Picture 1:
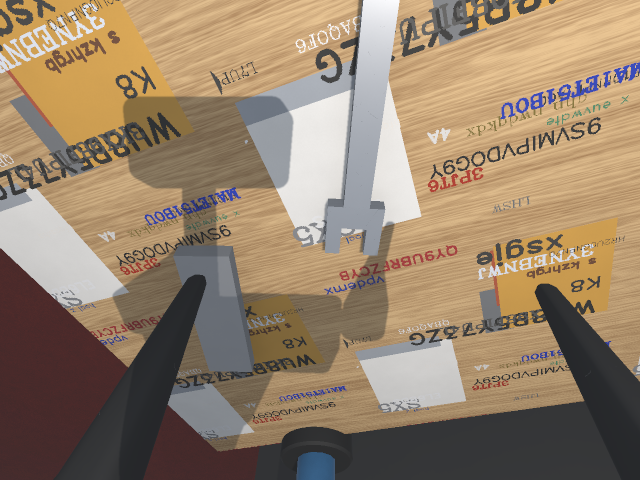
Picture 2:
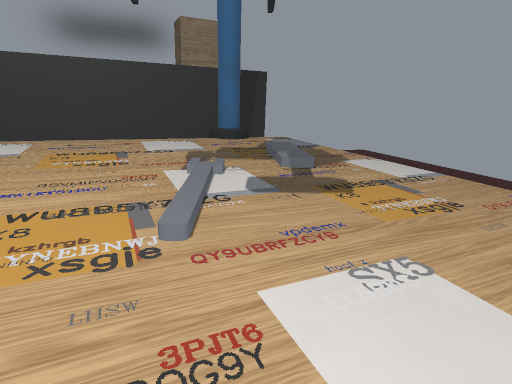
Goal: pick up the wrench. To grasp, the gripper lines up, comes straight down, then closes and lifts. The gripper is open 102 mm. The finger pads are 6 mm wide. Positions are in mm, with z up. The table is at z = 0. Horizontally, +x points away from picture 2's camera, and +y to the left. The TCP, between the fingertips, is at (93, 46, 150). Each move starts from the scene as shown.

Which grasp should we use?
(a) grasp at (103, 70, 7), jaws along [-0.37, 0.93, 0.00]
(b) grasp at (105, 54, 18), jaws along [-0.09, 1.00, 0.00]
(a)
